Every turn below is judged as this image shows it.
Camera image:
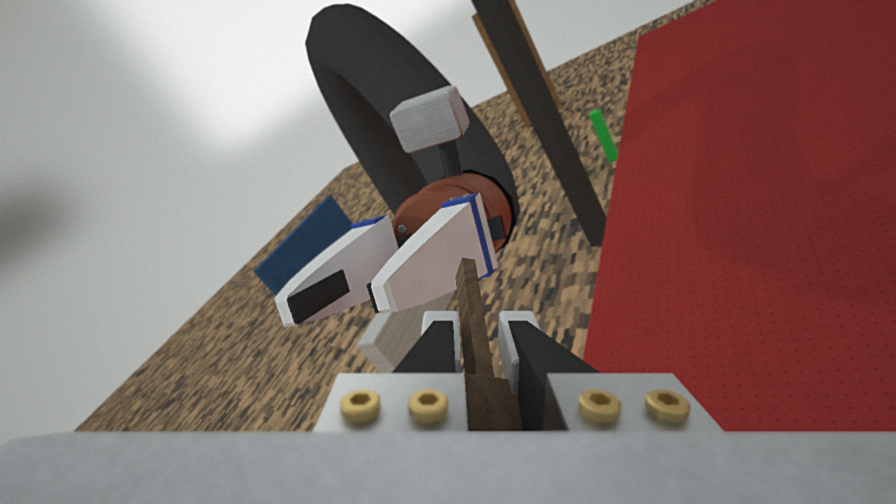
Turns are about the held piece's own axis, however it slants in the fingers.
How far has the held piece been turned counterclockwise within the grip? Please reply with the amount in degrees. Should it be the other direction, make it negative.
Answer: -14

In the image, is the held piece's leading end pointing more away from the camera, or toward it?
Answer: away
